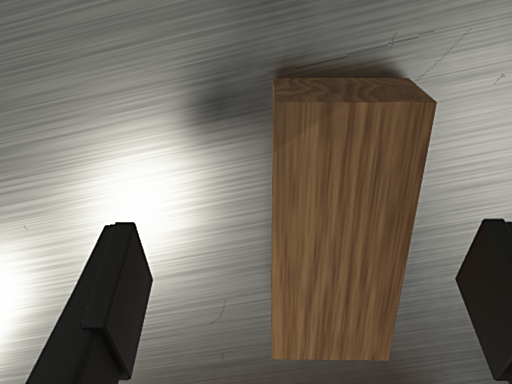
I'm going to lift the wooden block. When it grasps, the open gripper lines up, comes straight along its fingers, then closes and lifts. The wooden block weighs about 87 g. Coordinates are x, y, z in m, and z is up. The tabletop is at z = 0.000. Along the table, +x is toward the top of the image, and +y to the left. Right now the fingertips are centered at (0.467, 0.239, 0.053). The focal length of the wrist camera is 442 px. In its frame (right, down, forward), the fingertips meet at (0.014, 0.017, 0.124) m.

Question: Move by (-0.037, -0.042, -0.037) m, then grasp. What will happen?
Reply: A finger hits the wooden block on the way in.
